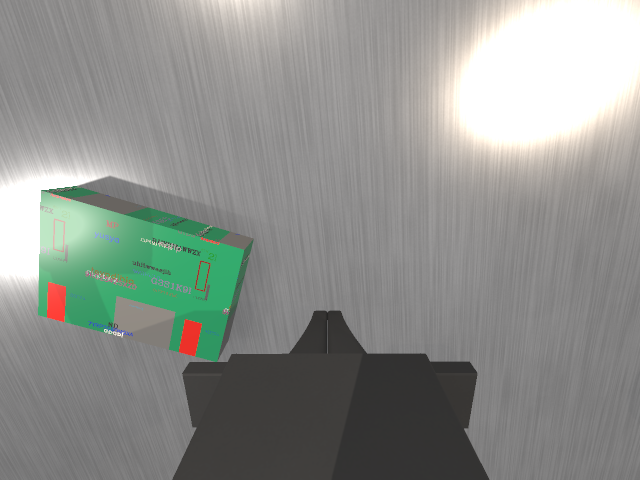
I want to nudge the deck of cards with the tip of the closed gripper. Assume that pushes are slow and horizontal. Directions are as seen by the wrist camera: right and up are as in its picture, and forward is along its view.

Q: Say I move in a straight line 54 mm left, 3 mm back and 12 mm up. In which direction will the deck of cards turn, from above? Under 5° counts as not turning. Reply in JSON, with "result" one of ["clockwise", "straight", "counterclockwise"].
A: {"result": "straight"}

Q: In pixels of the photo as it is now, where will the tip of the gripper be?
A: [216, 290]

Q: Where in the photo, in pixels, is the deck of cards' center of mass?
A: [148, 276]

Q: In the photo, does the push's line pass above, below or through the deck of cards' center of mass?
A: Through it

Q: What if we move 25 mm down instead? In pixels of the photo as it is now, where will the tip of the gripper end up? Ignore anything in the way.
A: [327, 365]

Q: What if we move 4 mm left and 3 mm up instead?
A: [319, 307]
